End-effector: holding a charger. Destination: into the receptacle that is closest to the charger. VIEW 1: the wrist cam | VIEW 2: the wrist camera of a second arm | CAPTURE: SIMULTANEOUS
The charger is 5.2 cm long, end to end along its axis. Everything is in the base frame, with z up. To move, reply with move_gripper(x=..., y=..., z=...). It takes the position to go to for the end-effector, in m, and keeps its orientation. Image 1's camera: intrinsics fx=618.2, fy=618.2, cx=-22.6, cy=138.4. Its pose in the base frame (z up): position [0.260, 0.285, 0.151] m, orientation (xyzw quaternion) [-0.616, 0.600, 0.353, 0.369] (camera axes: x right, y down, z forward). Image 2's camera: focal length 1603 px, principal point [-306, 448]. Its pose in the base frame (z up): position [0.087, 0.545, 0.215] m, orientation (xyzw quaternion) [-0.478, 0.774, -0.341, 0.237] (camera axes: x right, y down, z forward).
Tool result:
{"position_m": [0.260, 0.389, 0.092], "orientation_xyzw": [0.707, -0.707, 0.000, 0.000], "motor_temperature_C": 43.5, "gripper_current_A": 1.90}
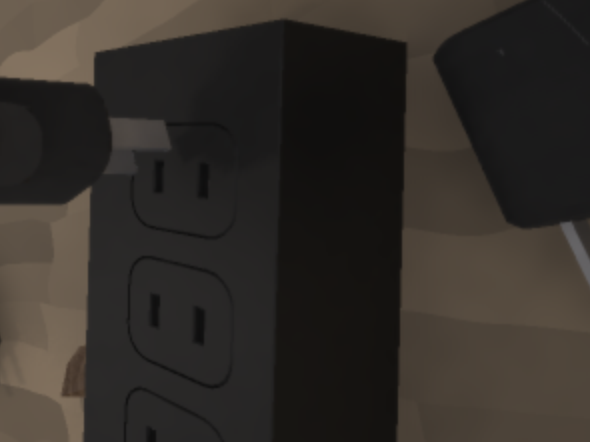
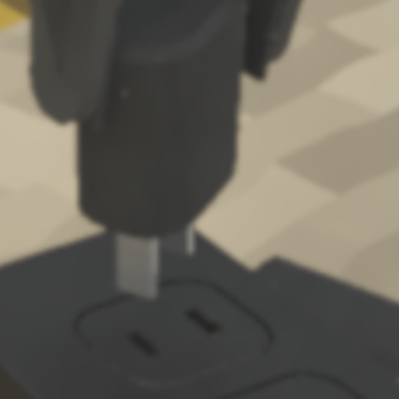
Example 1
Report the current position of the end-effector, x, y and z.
[0.260, 0.389, 0.092]
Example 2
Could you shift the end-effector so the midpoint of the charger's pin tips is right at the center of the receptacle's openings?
move_gripper(x=0.254, y=0.389, z=0.083)
